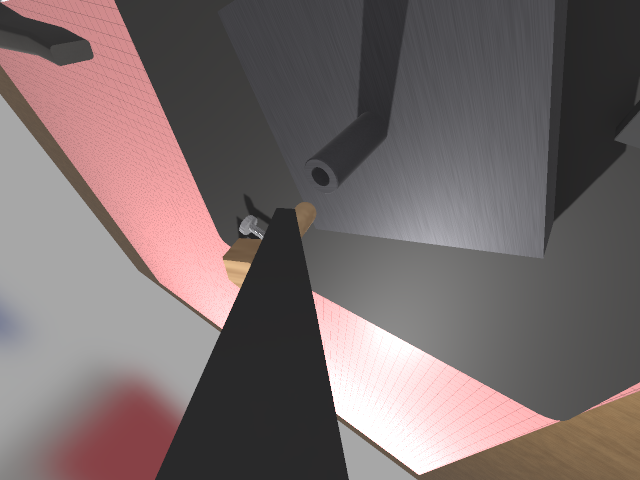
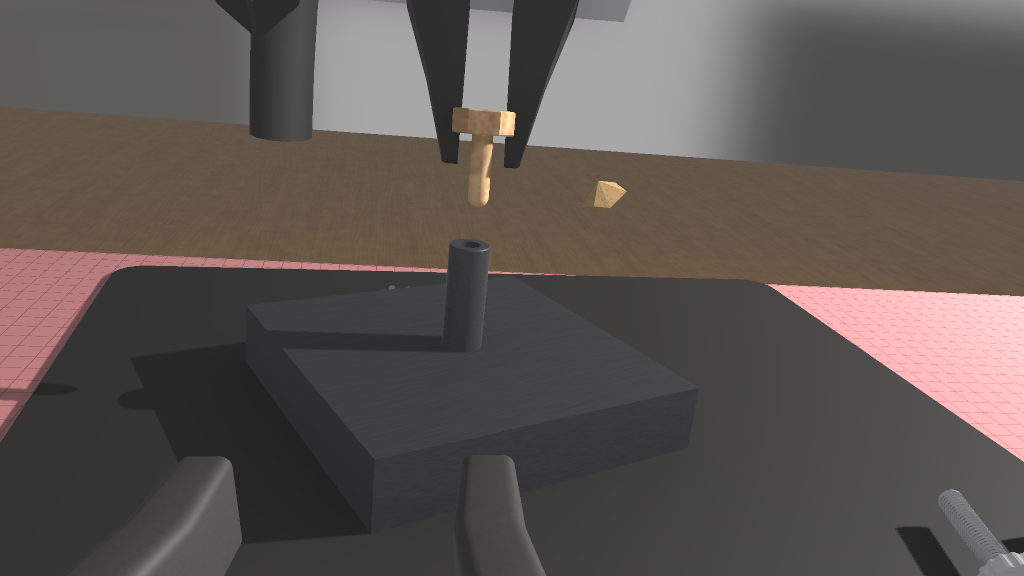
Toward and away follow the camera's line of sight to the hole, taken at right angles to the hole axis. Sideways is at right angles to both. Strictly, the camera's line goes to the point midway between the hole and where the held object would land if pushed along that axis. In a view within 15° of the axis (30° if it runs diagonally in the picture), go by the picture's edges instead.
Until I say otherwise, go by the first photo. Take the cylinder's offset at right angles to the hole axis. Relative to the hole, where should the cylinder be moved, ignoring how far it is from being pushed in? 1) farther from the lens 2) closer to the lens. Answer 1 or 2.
1
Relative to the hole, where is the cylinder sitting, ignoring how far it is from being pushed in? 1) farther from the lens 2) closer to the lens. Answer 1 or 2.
2
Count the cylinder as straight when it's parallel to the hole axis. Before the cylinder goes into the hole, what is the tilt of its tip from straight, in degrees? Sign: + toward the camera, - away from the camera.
-4°
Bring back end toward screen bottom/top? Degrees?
Toward screen top, 7°
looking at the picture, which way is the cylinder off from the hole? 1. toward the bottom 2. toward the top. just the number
1
